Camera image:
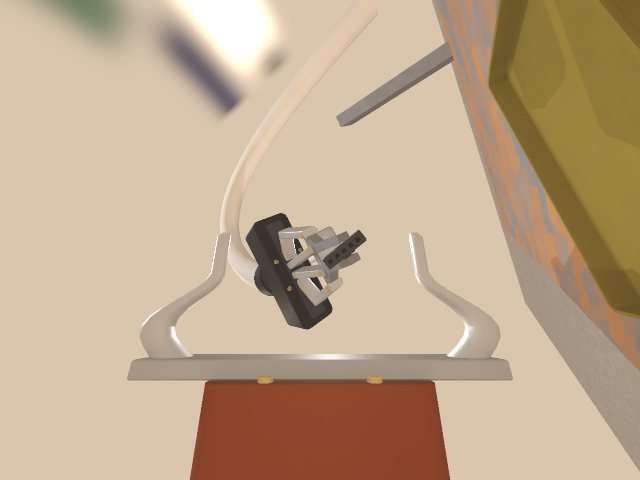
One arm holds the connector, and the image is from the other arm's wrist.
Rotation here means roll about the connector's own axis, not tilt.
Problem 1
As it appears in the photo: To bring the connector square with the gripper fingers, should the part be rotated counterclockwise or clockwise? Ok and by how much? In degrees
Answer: 13° clockwise

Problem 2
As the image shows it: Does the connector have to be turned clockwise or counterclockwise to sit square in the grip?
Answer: Clockwise

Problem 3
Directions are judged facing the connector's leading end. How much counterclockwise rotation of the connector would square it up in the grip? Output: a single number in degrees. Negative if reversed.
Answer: -13

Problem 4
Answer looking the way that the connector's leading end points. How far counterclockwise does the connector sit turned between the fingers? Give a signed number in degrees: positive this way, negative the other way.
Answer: -13
